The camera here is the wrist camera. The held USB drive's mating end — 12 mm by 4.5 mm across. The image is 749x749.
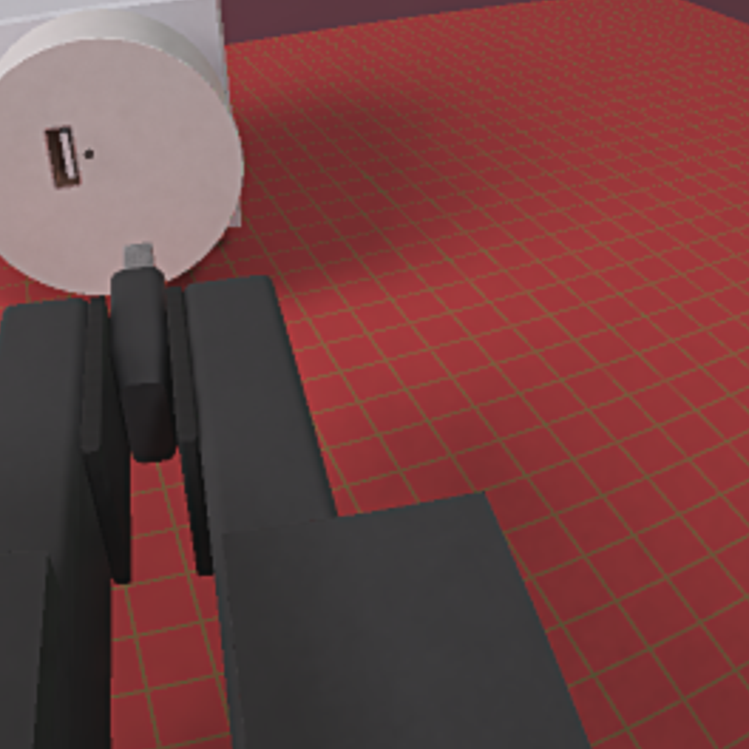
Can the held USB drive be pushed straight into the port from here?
No. Shift the held USB drive 14.9 mm left and 1.9 mm toward the camera. Then push it straight in.
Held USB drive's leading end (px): (142, 276)
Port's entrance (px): (62, 157)
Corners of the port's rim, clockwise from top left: (45, 130), (69, 126), (80, 184), (56, 187)
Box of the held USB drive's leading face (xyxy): [122, 241, 161, 310]
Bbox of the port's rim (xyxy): [45, 126, 80, 187]
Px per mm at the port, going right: 5.1
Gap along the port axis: 40.4 mm
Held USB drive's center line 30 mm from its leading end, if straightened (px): (147, 399)
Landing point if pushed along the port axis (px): (138, 170)
